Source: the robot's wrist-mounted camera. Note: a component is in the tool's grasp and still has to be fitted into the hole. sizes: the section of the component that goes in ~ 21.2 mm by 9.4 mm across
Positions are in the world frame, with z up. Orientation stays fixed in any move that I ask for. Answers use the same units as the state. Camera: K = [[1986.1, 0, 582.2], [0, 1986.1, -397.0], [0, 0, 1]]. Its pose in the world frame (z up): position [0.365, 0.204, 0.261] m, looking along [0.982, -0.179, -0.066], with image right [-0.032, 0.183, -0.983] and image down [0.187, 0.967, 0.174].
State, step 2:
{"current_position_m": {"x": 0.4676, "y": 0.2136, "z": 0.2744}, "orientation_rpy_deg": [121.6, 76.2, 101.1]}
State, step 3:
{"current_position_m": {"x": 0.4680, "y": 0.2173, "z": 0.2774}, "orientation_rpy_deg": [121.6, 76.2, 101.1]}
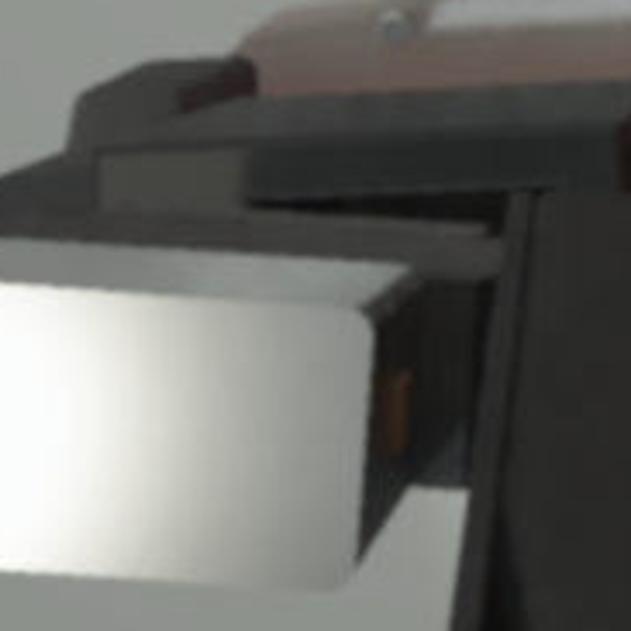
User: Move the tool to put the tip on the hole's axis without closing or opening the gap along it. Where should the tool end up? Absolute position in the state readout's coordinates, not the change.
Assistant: {"x": 0.4678, "y": 0.2195, "z": 0.2756}
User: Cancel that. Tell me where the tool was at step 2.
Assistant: {"x": 0.4676, "y": 0.2136, "z": 0.2744}
